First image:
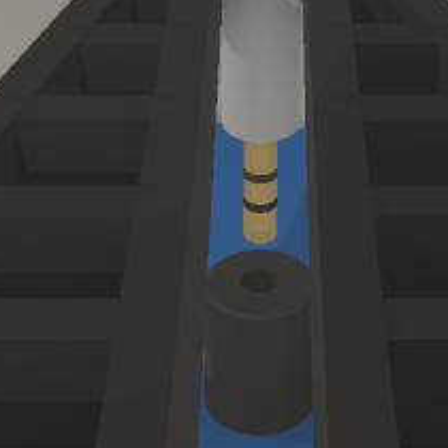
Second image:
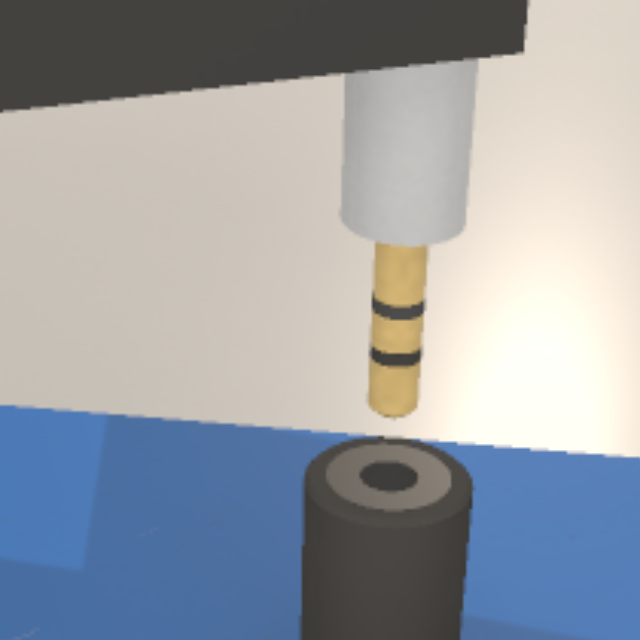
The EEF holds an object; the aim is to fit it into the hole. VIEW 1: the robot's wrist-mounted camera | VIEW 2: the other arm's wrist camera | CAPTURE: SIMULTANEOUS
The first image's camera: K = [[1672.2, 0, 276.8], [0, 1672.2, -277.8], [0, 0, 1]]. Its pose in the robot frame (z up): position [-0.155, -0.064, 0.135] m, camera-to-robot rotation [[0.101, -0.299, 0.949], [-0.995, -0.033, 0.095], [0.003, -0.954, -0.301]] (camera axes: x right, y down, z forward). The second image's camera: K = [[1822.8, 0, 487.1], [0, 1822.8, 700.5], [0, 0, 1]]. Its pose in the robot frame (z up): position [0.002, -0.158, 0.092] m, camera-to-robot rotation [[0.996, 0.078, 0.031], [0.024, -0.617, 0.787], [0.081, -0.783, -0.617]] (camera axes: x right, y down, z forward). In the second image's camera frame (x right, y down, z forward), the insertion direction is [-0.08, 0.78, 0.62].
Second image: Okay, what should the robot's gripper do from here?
It's lined up and straight, so push it straight in.
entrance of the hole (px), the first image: (259, 281)
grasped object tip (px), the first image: (259, 237)
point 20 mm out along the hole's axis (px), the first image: (259, 116)
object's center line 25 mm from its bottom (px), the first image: (261, 26)
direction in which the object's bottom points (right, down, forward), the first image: [-0.01, 0.95, 0.30]
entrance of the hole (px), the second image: (389, 476)
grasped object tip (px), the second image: (392, 409)
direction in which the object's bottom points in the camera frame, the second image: [-0.08, 0.78, 0.62]
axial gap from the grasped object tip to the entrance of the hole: 5.5 mm
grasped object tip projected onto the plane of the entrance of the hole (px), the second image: (388, 477)
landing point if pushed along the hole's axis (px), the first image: (259, 281)
